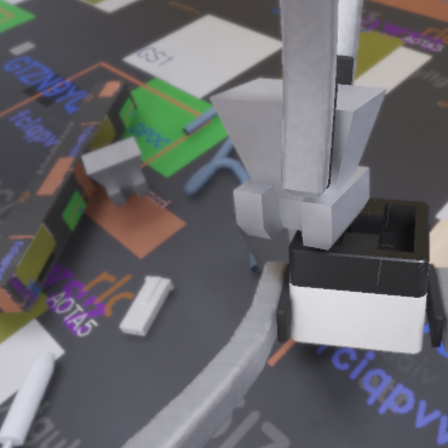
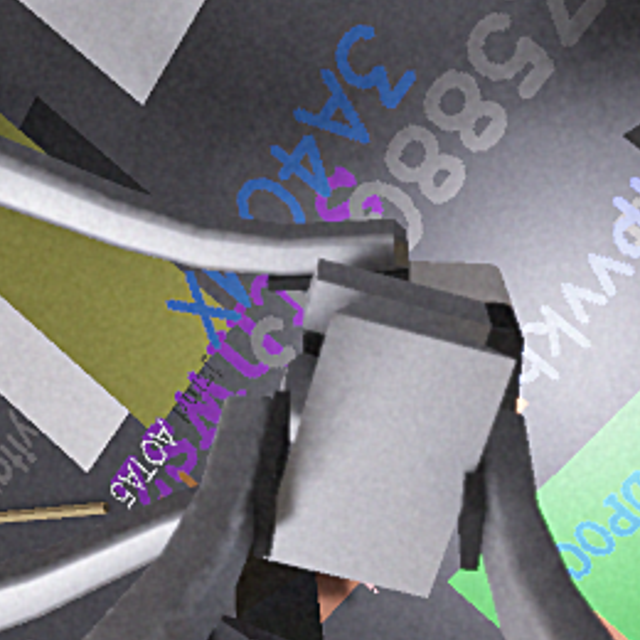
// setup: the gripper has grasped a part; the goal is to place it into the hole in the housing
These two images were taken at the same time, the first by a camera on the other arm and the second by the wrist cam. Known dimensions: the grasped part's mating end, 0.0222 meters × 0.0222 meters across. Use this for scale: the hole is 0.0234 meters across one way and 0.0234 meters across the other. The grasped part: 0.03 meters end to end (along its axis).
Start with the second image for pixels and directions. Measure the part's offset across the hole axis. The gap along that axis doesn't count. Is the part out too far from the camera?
No
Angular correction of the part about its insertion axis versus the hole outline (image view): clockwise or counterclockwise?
counterclockwise
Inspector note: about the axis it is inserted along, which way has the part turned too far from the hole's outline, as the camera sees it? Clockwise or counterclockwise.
clockwise
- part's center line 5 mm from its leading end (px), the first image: [305, 202]
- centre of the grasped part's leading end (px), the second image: [377, 345]
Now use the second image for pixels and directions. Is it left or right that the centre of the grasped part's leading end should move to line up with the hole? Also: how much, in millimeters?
3 mm right
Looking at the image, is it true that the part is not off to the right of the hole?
Yes
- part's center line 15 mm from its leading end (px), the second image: [379, 397]
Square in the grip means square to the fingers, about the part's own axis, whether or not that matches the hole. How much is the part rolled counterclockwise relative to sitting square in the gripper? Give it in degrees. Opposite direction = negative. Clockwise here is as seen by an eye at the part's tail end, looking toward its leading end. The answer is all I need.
-14
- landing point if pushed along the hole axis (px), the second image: [376, 340]
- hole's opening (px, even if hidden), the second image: [408, 423]
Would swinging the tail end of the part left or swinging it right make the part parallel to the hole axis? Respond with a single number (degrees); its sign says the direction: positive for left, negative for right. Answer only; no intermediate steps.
0
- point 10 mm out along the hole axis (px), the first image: [366, 184]
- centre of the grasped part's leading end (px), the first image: [306, 222]
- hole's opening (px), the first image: [364, 223]
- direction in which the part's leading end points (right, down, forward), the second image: [0.01, -0.33, 0.94]
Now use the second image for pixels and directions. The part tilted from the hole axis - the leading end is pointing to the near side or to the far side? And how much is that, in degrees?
2° to the far side
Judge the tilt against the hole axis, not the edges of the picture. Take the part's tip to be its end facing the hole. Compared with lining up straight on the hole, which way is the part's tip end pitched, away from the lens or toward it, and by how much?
Away from the lens, 2°
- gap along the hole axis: 2 mm
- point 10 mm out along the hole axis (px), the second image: [412, 462]
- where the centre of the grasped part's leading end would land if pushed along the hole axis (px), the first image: [306, 228]
